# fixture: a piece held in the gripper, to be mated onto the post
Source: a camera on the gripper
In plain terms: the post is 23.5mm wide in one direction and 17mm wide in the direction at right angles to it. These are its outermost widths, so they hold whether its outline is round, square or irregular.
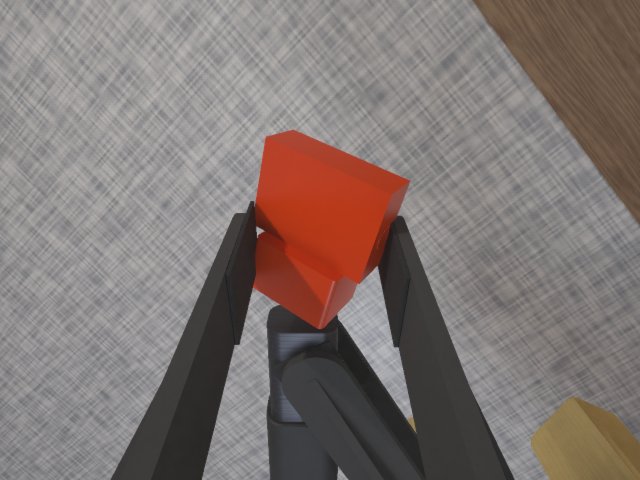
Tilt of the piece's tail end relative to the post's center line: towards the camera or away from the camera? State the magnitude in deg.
11 degrees towards
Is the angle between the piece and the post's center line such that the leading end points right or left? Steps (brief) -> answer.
Leading end at (302, 290)
30 mm back along its center line: (322, 213)
If it were straight, that would be at (301, 203)
The difference has a component of 20.6 px right
At about 3.38 px/mm, that's 20.6 / 3.38 = 6.1 mm
Its tail end leans asin(6.1 / 30) = 12° that way, so its leading end points left
Final answer: left
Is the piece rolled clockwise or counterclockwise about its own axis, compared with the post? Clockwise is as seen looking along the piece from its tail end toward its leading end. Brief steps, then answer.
Across its leading end, its midline runs from (268, 270) to (338, 312)
Matched to the post, that would run from (259, 282) to (344, 298)
So it's rolled about 31° clockwise
Final answer: clockwise
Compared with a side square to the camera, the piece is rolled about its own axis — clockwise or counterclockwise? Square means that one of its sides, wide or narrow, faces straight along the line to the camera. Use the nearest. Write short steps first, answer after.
Across its leading end, its midline runs from (268, 270) to (338, 312)
Square to the camera, that would run from (260, 279) to (344, 301)
So it's rolled about 25° clockwise
Final answer: clockwise
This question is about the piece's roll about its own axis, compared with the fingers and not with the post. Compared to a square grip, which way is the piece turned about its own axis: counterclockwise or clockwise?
clockwise
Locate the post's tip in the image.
(302, 318)
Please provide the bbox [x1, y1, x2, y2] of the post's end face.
[266, 304, 338, 333]
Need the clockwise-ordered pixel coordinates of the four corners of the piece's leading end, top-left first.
(247, 284), (287, 257), (354, 296), (320, 331)
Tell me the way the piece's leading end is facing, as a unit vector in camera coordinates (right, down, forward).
[-0.22, 0.82, 0.53]
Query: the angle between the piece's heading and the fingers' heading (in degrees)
89
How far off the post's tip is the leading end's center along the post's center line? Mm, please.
9.3 mm
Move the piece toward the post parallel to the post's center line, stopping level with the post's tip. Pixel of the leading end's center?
(302, 314)
